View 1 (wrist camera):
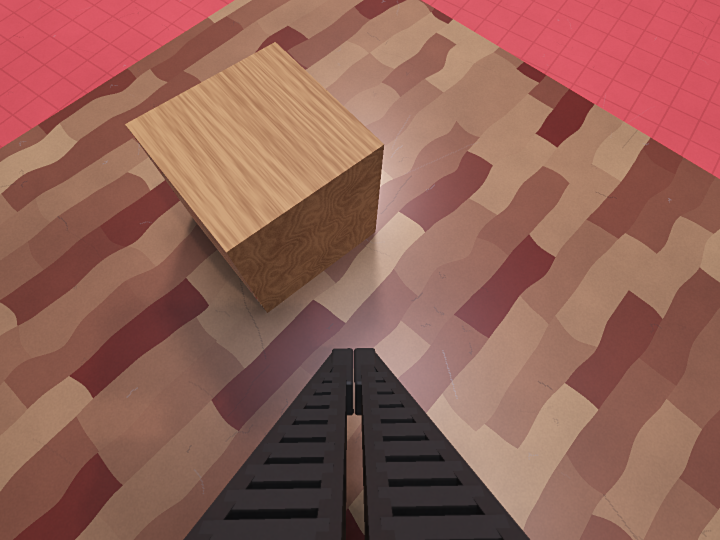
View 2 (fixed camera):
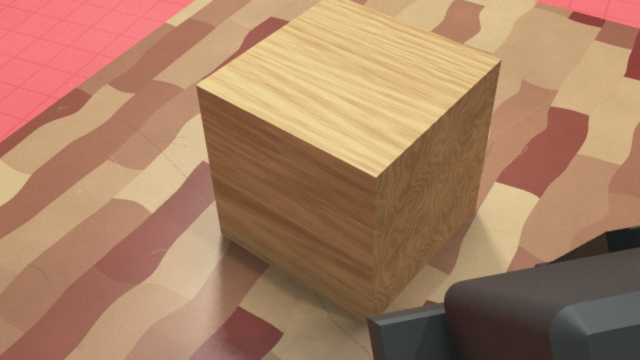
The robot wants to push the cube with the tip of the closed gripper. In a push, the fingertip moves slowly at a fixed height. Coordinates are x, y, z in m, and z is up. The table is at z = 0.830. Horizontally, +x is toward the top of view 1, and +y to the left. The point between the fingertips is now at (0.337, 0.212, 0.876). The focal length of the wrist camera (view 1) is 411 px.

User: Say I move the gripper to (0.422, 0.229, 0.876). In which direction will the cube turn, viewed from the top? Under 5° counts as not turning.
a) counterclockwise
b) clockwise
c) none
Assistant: a
